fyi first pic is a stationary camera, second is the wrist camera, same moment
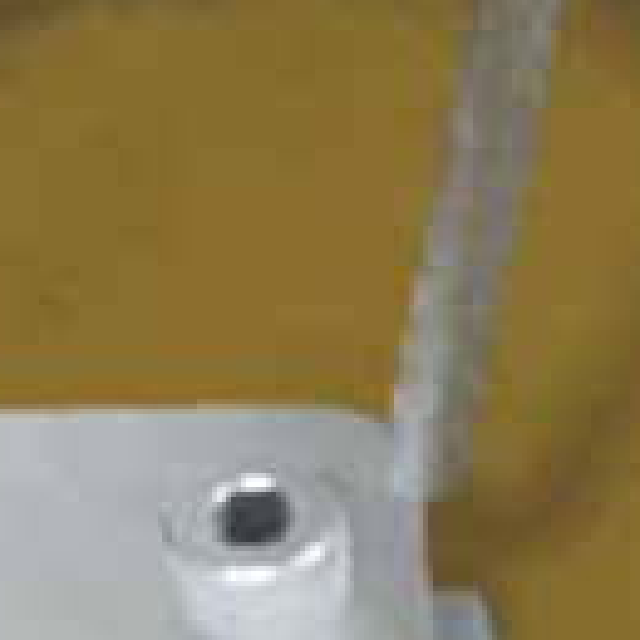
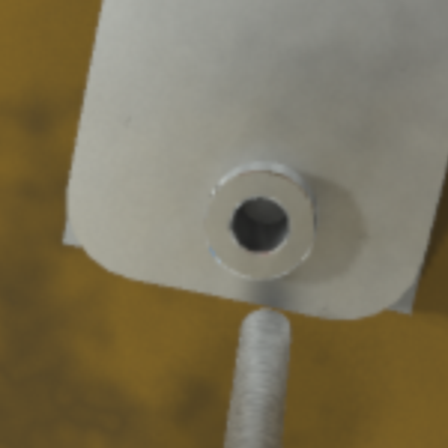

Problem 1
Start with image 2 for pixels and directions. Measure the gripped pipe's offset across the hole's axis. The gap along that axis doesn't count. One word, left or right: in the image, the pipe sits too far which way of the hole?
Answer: right
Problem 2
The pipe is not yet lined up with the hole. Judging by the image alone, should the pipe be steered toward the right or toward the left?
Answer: Toward the left
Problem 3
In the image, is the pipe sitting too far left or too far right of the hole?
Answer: Right
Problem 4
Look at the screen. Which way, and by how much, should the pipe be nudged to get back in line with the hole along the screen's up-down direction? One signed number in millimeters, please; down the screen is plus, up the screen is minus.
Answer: -15 mm
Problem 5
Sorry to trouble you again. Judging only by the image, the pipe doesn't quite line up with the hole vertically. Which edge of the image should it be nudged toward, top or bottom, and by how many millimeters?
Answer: Top, 15 mm
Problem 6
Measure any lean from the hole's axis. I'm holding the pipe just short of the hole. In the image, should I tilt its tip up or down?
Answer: Down
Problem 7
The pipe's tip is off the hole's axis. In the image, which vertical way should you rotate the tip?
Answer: Down
